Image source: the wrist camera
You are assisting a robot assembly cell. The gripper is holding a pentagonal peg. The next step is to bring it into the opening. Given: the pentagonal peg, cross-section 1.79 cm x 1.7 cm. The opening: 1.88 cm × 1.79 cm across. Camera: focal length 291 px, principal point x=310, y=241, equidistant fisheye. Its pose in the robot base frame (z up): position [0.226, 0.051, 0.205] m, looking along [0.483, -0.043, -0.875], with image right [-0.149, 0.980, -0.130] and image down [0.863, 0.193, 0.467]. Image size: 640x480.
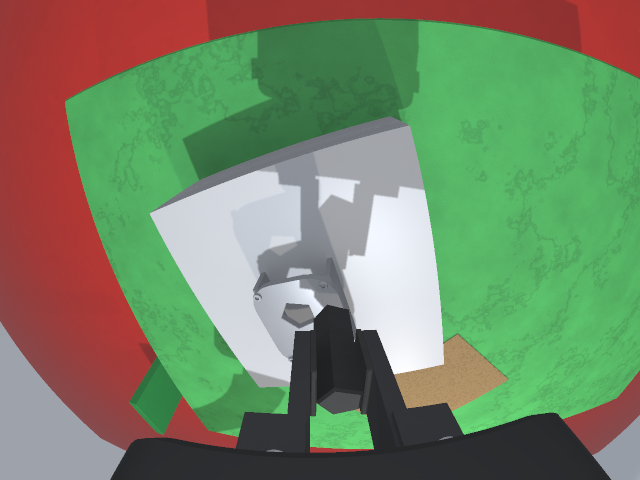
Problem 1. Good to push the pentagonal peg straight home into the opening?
No. Tilt the pentagonal peg's back end 7.3 deg left and 4.6 deg away from the camera, pivoting on its tip. Turn it 18.0 deg counterclockwise, as seen from its back end. Shift the pentagonal peg 17.5 mm left and 10.9 mm away from the camera. Then guide it straight in.
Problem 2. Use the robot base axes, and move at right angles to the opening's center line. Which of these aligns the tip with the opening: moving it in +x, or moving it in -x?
+x
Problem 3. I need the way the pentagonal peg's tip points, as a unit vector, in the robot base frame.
[0.08, -0.12, -0.99]
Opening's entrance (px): x=298, y=315
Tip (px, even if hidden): x=332, y=317
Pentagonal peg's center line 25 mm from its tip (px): x=336, y=354
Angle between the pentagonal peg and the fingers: 11.1 deg
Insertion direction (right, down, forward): [0.13, -0.47, 0.87]
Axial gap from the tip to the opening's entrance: 8.6 mm
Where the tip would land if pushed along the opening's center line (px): x=333, y=306
